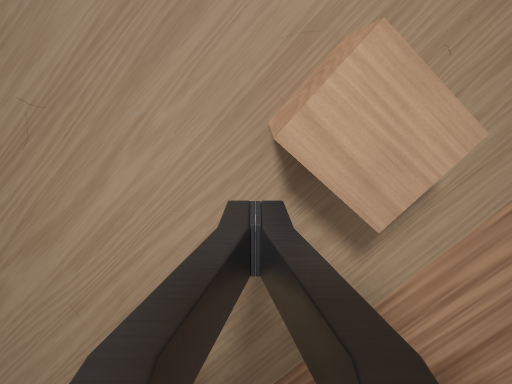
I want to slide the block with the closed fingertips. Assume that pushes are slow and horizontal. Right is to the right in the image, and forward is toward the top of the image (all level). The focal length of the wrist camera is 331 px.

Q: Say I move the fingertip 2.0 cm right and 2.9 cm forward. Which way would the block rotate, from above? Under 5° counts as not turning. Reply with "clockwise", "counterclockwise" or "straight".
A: clockwise

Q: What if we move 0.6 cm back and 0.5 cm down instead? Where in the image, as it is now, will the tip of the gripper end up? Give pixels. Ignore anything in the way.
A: (255, 236)
